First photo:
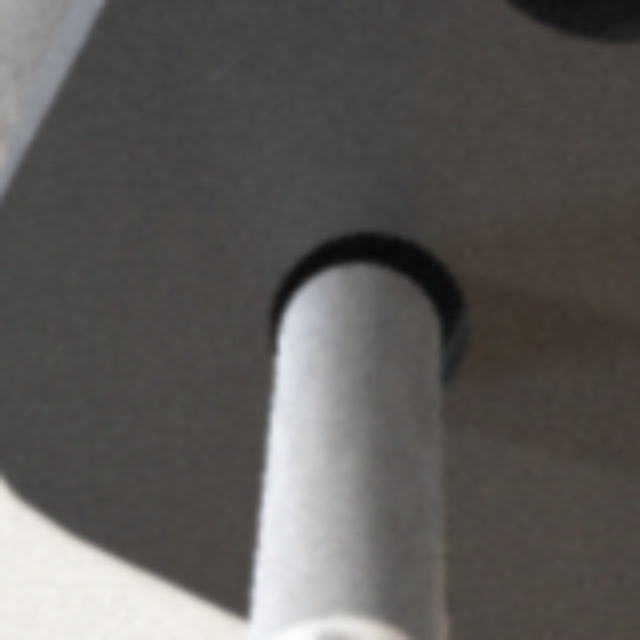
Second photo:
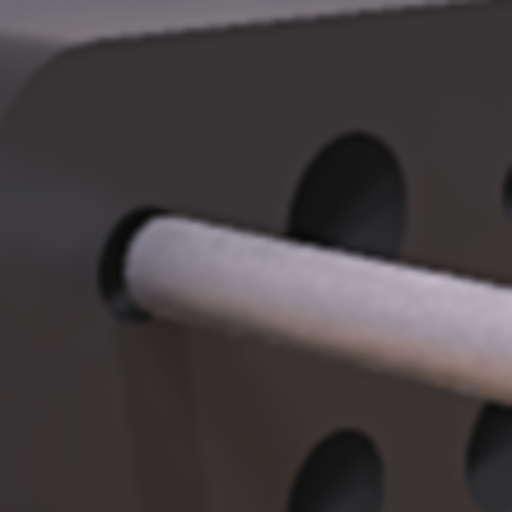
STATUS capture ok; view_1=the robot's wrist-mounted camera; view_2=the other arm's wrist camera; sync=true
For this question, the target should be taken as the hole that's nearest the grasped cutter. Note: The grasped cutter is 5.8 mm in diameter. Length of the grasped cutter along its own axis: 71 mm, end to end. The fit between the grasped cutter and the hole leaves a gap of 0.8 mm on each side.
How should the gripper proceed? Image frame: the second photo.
It's lined up and straight, so slide it straight in.
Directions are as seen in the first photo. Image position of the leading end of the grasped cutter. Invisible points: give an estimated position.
[361, 334]
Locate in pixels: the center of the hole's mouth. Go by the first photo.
[369, 326]
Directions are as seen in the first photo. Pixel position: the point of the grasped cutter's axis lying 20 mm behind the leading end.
[351, 552]
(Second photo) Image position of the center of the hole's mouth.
[141, 265]
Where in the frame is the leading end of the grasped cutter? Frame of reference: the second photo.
[154, 263]
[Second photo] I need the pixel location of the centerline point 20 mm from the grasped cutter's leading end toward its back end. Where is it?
[415, 324]
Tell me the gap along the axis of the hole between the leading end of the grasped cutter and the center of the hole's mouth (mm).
1.1 mm
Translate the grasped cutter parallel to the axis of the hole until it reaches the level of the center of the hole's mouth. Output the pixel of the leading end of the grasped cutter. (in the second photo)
[140, 260]
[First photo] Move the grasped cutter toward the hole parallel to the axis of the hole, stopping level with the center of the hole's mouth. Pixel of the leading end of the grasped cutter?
[361, 324]
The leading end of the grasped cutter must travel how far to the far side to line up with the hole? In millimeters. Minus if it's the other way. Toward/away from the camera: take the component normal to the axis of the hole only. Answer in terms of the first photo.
0.1
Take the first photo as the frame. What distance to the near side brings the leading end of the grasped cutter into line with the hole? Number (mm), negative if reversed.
-0.1
